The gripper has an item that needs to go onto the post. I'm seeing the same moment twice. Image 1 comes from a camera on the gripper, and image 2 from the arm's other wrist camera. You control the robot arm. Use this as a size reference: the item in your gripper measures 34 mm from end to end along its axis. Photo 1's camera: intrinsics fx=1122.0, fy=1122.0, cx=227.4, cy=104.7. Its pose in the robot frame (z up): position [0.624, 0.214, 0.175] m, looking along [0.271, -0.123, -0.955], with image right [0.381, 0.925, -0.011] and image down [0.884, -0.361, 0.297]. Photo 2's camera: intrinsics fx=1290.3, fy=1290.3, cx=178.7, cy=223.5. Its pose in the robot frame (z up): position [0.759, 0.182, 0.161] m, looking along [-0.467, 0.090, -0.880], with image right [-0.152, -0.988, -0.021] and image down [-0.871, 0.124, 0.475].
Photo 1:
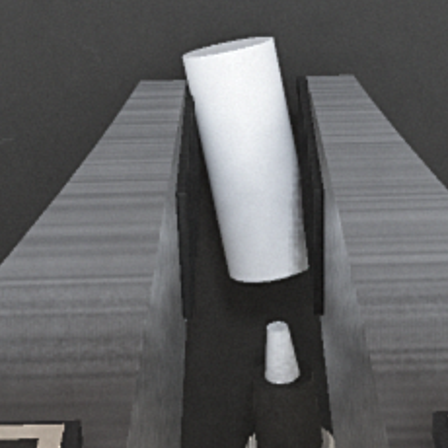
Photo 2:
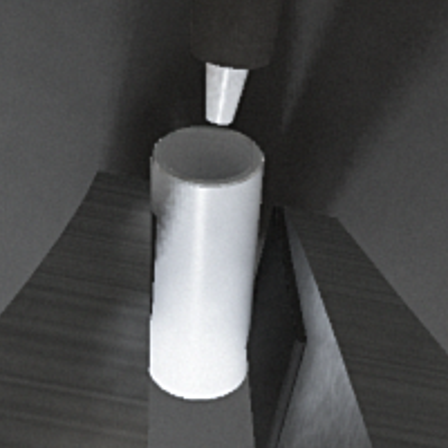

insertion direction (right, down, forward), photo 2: [0.13, -0.87, -0.47]
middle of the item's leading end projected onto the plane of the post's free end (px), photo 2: (216, 99)
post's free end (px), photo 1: (277, 326)
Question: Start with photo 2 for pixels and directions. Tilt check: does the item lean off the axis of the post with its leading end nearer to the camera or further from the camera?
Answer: nearer
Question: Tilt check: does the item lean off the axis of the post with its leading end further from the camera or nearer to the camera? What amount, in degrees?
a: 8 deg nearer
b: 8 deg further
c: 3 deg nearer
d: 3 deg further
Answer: a
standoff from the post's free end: 7.1 mm
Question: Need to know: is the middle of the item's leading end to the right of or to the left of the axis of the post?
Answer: left
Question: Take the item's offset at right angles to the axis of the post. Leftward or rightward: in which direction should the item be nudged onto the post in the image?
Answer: Rightward
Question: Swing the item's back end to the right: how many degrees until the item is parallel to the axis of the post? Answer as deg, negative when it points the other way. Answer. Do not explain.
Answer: -5
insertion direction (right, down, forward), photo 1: [0.11, 0.95, 0.29]
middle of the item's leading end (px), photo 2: (207, 154)
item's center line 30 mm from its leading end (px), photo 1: (232, 71)
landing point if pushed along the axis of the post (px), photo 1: (278, 309)
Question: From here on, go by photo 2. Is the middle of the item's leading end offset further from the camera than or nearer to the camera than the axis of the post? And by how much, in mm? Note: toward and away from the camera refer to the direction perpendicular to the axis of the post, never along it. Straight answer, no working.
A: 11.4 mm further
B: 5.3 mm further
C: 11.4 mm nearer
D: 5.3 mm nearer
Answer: B
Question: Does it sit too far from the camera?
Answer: Yes.
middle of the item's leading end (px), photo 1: (273, 266)
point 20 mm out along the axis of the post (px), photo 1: (264, 200)
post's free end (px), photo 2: (219, 118)
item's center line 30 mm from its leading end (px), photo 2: (198, 343)
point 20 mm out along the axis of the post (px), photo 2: (194, 269)
